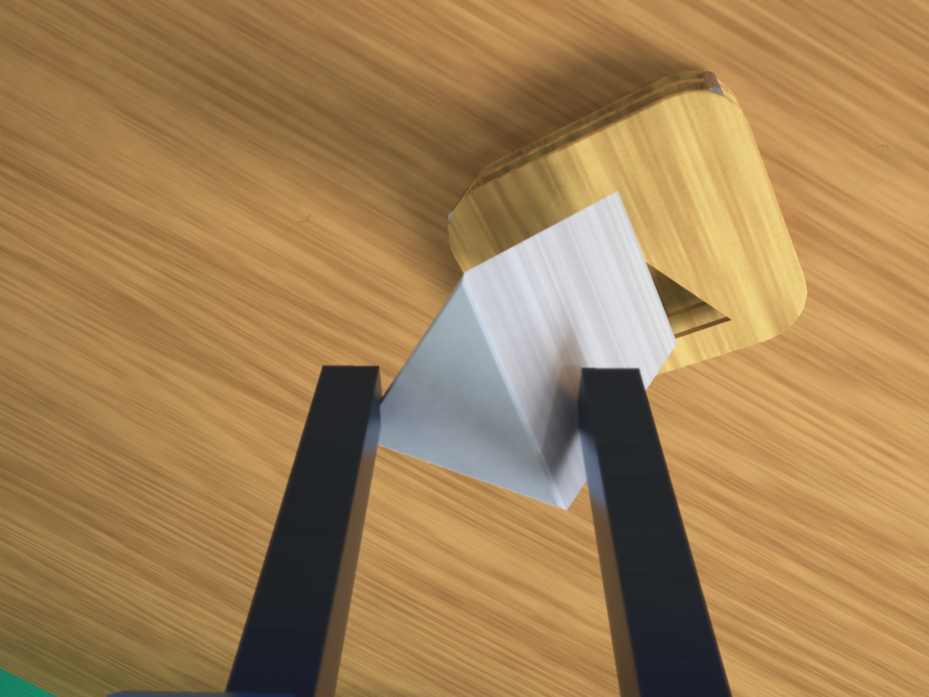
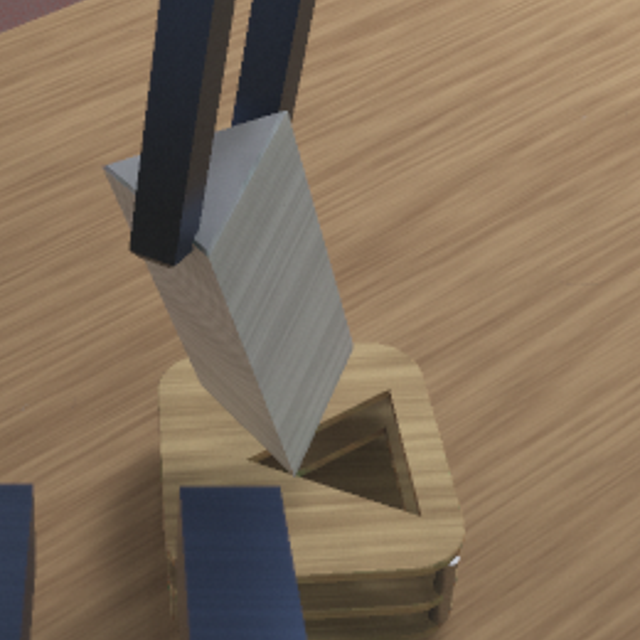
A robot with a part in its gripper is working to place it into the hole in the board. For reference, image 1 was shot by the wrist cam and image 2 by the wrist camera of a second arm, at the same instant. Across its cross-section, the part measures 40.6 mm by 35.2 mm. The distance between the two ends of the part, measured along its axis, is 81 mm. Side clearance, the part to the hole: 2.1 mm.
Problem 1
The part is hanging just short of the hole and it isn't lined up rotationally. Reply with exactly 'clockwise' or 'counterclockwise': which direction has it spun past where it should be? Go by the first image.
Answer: clockwise
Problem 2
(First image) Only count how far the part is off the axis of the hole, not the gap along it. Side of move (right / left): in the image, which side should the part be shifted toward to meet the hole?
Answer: Right
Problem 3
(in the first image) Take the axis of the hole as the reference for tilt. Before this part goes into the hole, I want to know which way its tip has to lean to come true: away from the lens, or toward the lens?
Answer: Toward the lens
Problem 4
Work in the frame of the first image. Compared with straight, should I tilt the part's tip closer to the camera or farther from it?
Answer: Closer to the camera.
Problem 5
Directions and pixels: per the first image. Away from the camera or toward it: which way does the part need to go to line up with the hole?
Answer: away
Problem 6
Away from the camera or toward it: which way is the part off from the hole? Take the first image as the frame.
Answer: toward
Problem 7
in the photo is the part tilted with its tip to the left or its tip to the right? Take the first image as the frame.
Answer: right
